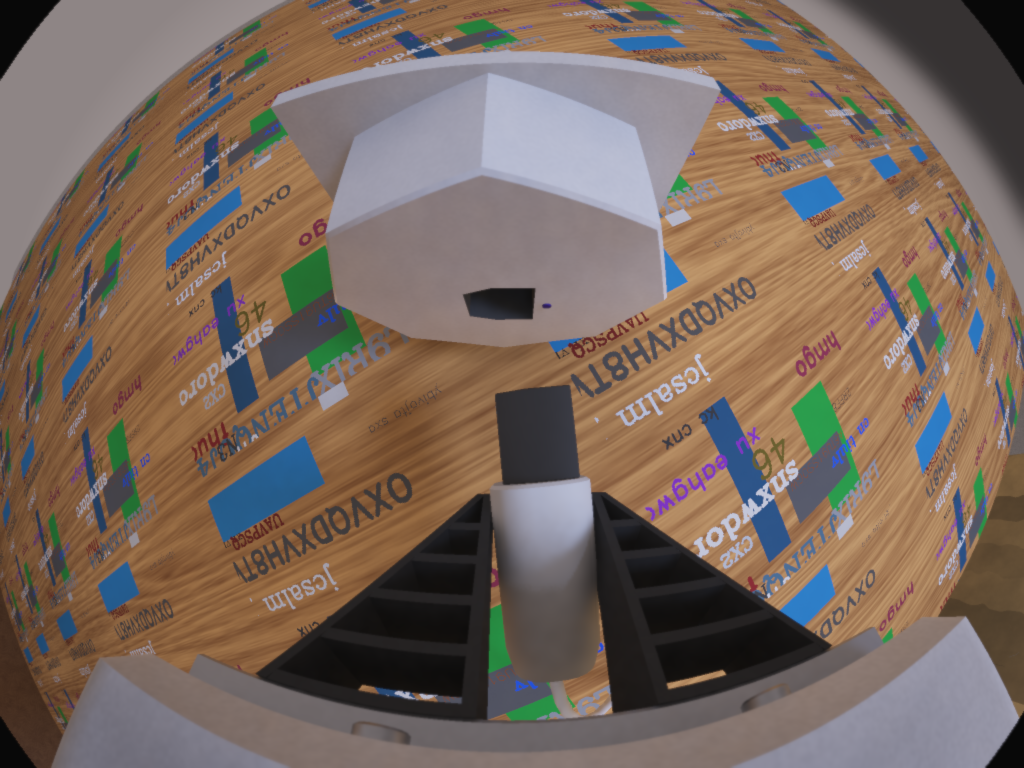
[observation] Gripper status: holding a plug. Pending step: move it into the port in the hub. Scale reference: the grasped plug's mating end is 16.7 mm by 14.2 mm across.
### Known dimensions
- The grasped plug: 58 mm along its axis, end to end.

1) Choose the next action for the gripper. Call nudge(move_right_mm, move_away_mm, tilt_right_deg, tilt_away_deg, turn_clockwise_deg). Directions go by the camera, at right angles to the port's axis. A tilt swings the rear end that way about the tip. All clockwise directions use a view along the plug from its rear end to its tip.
nudge(-6.3, 0.1, -5, 0, -1)

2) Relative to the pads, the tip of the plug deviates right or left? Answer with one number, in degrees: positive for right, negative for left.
-5

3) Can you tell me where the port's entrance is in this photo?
[500, 305]

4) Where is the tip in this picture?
[530, 395]

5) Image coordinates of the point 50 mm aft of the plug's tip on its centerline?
[550, 627]

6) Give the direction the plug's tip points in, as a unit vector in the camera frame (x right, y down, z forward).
[-0.09, -0.98, 0.17]

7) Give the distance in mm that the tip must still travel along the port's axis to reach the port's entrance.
20.2 mm

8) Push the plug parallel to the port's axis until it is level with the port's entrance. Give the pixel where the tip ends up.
[528, 305]

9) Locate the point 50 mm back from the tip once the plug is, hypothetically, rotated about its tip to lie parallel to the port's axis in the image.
[529, 628]

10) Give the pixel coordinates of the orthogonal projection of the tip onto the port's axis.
[499, 395]
